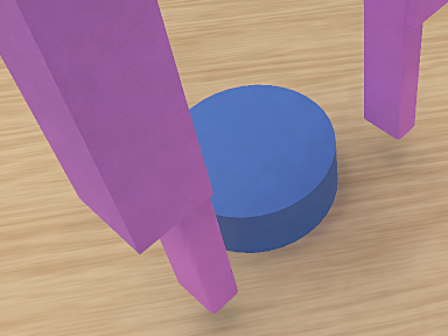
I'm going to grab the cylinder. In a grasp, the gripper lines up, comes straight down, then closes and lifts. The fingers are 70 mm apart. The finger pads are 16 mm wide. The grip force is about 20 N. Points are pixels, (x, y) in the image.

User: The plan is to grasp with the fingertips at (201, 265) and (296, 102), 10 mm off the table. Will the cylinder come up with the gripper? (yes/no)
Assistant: yes
